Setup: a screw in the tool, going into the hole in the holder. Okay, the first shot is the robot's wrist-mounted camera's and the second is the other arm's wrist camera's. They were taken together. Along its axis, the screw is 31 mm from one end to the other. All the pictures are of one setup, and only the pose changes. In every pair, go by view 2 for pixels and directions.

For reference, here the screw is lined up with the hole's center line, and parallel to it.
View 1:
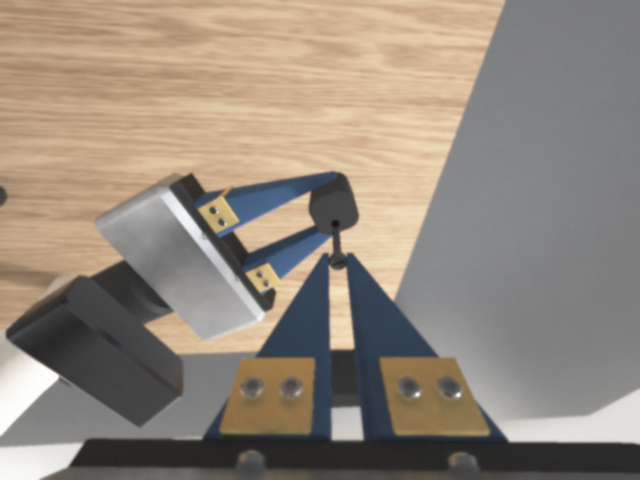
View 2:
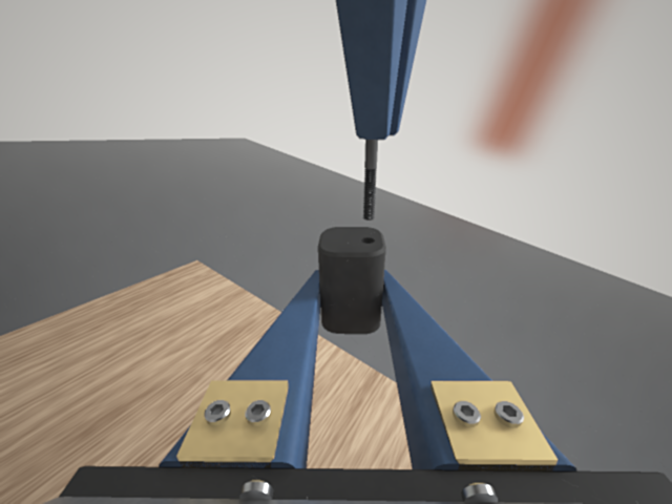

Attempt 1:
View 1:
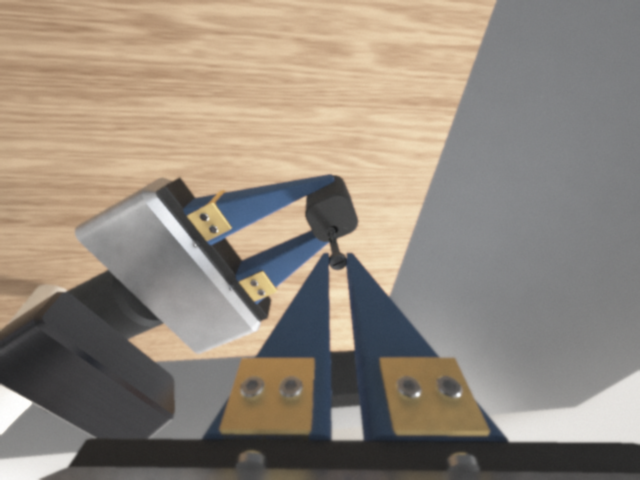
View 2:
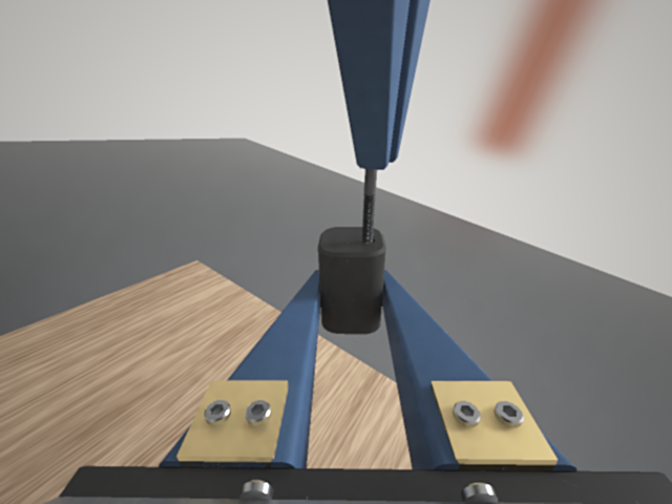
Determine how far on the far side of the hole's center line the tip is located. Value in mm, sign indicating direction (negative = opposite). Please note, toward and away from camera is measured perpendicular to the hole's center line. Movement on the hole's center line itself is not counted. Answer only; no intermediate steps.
-1.6
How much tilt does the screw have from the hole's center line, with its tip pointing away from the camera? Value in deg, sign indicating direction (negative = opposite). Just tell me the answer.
-3
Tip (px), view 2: (366, 241)
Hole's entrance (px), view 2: (367, 240)
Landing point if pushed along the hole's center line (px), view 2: (366, 242)
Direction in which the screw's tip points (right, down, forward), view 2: [-0.01, 0.90, 0.44]

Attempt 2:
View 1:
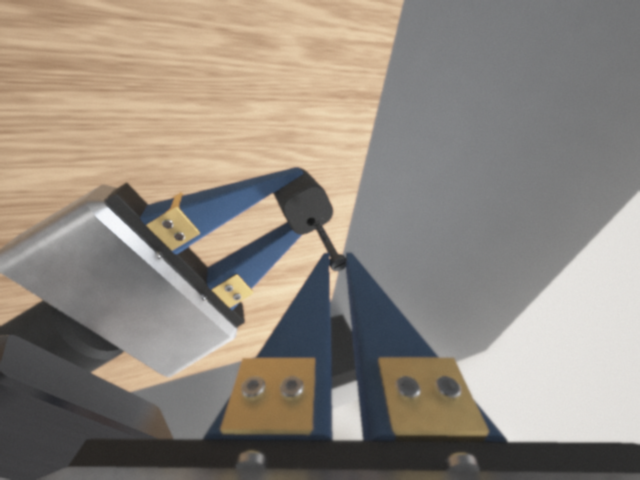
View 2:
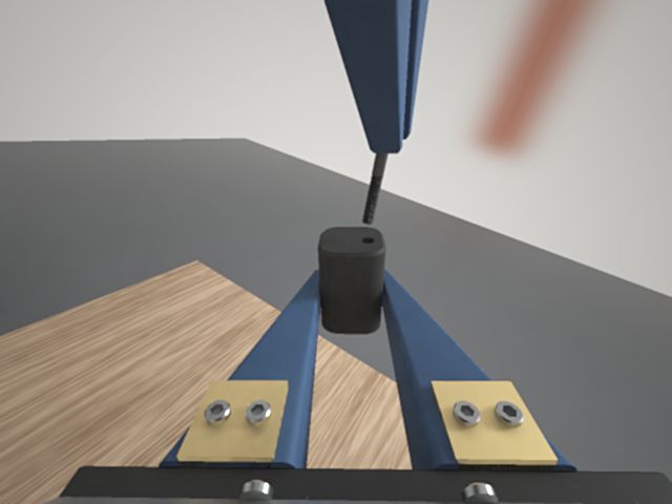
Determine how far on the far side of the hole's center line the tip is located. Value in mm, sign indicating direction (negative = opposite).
1.9
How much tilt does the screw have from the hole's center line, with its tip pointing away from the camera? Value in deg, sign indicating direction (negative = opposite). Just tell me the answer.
2
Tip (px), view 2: (367, 222)
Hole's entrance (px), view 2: (367, 240)
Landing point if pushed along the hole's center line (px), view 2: (366, 238)
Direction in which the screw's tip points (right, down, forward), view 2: [-0.13, 0.84, 0.53]

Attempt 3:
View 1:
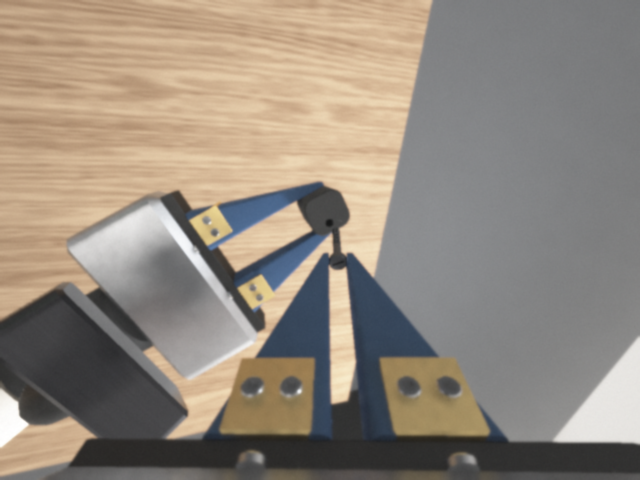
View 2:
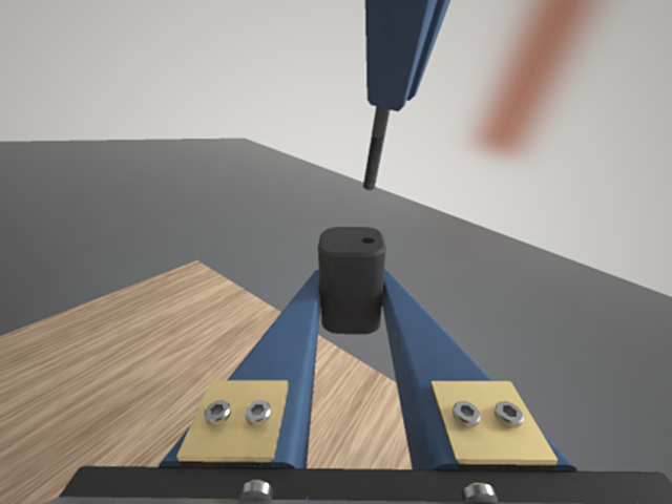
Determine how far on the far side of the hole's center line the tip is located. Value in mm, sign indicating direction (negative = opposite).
-1.0
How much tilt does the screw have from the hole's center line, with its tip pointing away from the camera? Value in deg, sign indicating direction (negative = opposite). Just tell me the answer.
16
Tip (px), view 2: (368, 187)
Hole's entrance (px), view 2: (367, 240)
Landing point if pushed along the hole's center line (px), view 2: (366, 241)
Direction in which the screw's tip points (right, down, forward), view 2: [-0.08, 0.70, 0.71]

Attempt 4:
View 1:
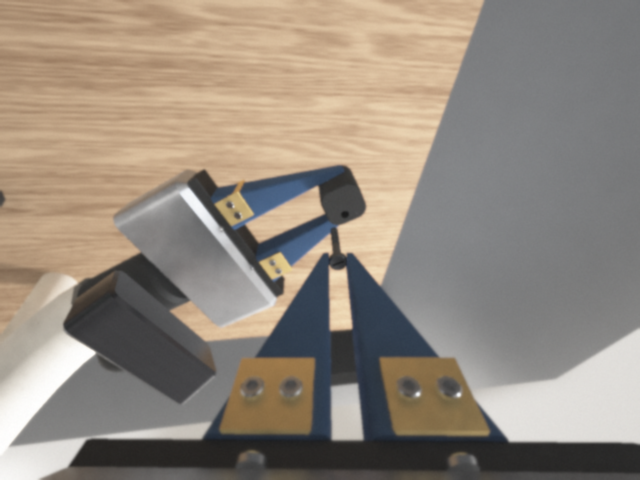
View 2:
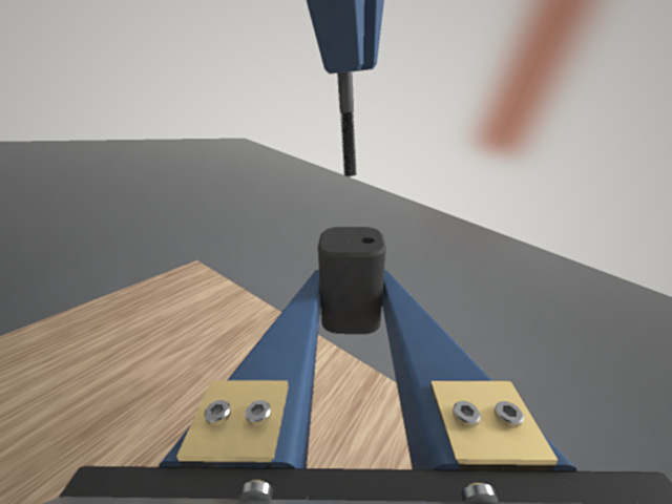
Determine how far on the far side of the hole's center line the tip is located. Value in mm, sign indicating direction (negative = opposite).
-7.0
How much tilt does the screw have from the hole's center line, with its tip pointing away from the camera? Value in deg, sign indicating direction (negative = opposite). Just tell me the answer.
1
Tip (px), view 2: (350, 175)
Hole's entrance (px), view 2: (367, 240)
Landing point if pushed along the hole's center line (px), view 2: (349, 249)
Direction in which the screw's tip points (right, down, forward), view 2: [0.08, 0.87, 0.49]
